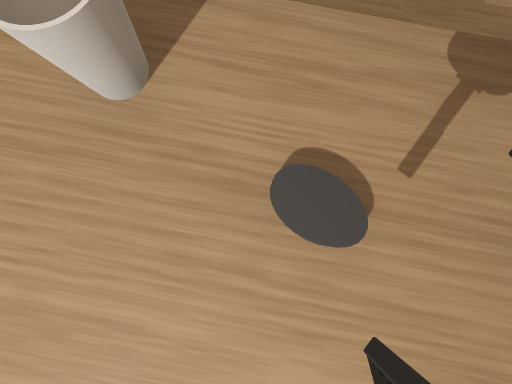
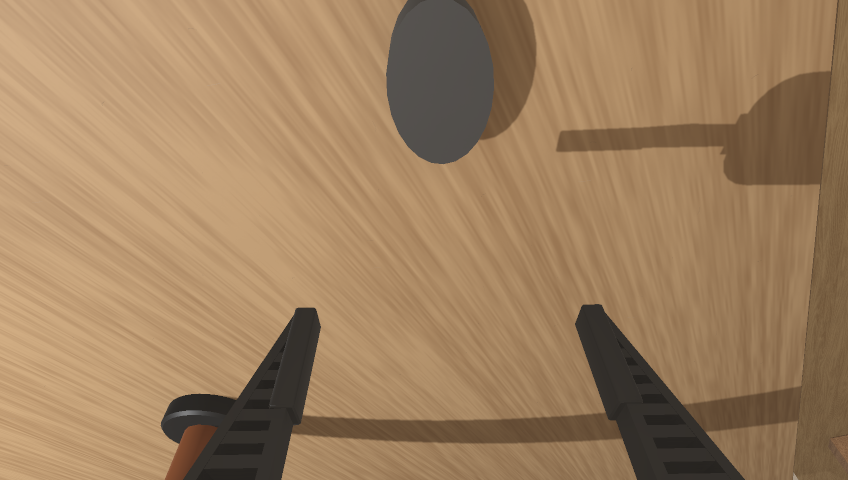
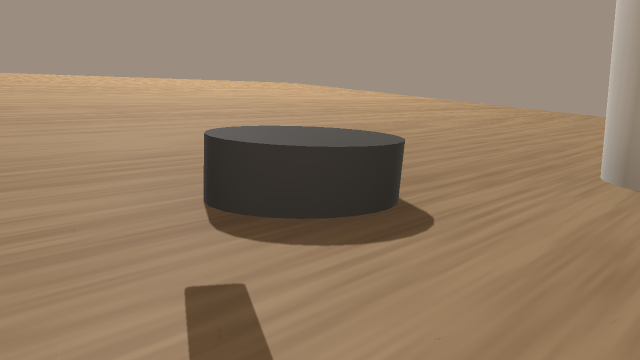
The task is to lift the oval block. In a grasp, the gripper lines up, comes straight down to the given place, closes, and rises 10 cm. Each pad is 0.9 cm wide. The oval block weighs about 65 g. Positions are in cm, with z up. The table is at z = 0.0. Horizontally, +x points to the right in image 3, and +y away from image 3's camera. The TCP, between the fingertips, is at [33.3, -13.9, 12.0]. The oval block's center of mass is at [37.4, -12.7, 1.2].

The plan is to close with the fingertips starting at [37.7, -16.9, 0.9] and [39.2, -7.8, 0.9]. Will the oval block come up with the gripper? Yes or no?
Yes
